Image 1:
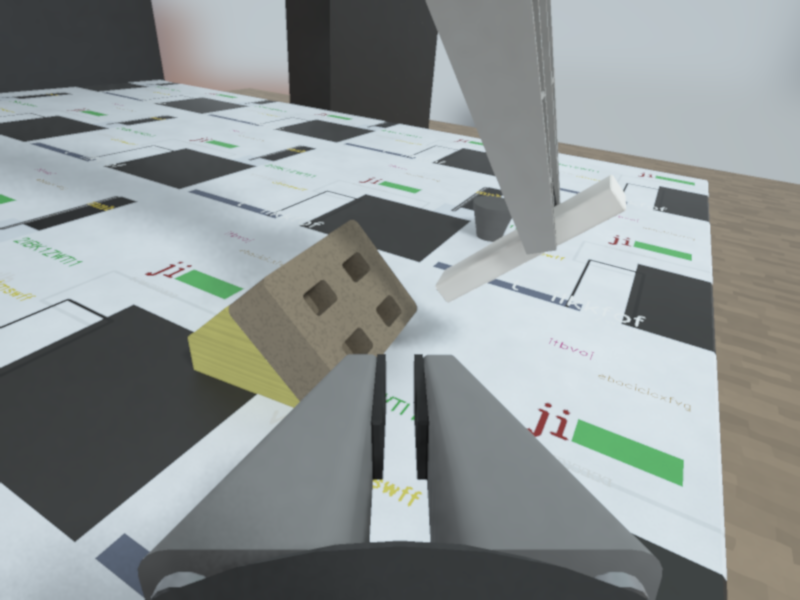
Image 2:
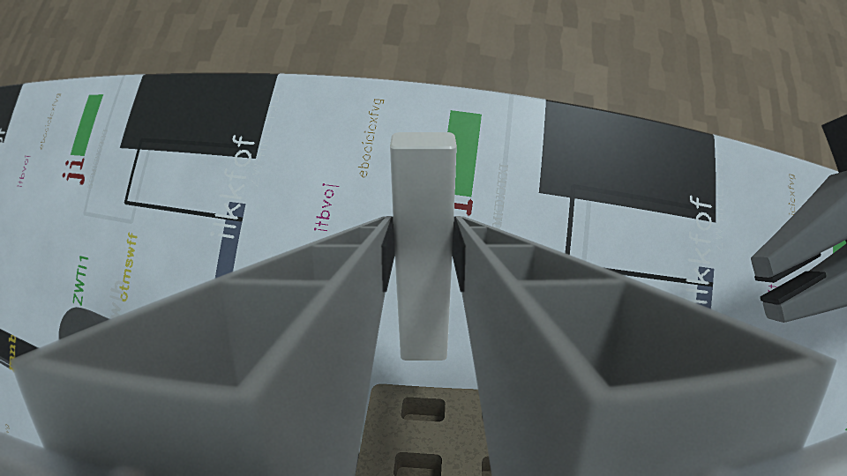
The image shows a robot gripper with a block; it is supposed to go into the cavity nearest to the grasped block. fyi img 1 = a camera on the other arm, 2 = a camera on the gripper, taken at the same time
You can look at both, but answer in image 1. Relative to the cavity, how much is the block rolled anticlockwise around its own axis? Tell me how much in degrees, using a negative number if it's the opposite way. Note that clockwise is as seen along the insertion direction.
4
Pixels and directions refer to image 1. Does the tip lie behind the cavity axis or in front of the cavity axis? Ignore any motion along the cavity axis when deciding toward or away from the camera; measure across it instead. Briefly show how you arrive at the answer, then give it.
Image 1: tip at (445, 286), cavity at (389, 310)
Image 2: tip at (423, 350), cavity at (423, 409)
Let g be the gap along the axis, d the offset away from image 1's camera, and s the offset downward in image 1
s ≈ 3.4 mm
In image 1 it looks 29.6 mm out along the axis: 0.8 g + 0.6 d - 0.01 s = 29.6
In image 2 it looks 0.3 mm across the axis (right is positive): -0.96 d + 0.29 s = 0.3
Solving: g = 36.5 mm, d = 0.7 mm
So: behind
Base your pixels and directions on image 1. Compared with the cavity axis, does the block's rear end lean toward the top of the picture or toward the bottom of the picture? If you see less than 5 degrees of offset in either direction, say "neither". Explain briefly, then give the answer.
Tip at (445, 286)
50 mm back along its center line: (536, 236)
If it were straight, that would be at (536, 236)
The difference has a component of 0.0 px toward the top of the picture
At about 2.37 px/mm, that's 0.0 / 2.37 = 0.0 mm
Its rear end leans asin(0.0 / 50) = 0° that way
So: neither
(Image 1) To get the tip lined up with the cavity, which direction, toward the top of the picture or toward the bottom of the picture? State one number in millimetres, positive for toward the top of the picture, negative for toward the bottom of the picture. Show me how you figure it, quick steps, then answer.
Tip at (445, 286), cavity at (389, 310)
Gap along the axis ≈ 36.5 mm
Pushed straight in, it lands at (392, 315)
Its miss has a component of 6.4 px toward the bottom of the picture
Scale that way ≈ 1.9 px/mm
Offset = 6.4 / 1.9 = 3.4 mm
So: 3.4
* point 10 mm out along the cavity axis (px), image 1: (402, 303)
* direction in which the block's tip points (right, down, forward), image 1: [-0.71, 0.40, 0.58]
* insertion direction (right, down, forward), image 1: [-0.71, 0.40, 0.58]
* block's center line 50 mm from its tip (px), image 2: (423, 245)
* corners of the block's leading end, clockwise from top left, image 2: (402, 340), (445, 340), (445, 360), (401, 360)
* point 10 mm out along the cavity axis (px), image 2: (423, 396)
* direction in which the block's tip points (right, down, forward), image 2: [0.00, 0.82, 0.58]
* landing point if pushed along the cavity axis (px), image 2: (423, 402)
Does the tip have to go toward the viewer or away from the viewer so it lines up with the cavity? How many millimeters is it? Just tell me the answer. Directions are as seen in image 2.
toward, 3.4 mm
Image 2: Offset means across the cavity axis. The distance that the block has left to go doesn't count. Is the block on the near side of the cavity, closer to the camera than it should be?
No
